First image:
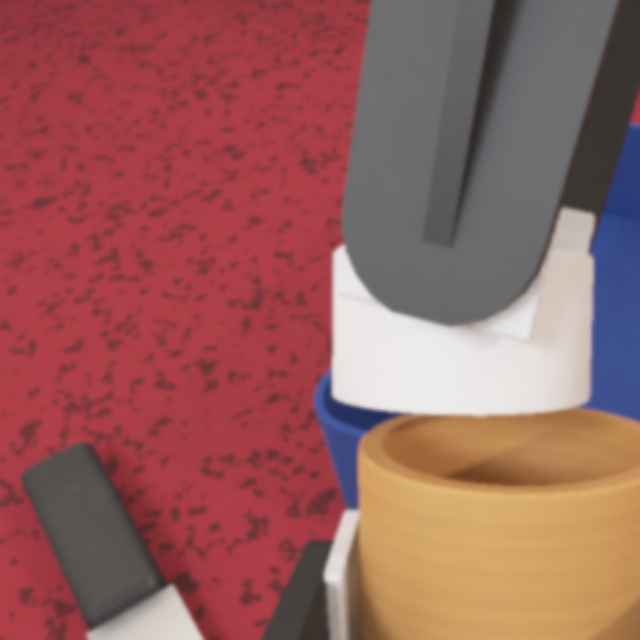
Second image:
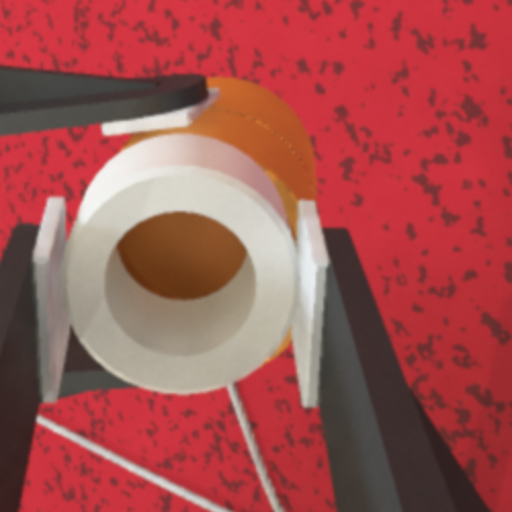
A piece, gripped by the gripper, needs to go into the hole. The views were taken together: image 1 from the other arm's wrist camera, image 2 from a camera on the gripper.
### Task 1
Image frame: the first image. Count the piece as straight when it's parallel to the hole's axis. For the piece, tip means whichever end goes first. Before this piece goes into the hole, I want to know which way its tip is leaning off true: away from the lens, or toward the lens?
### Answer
Toward the lens
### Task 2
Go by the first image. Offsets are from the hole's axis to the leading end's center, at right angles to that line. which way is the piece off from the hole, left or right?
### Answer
left
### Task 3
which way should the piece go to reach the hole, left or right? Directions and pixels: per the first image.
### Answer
right
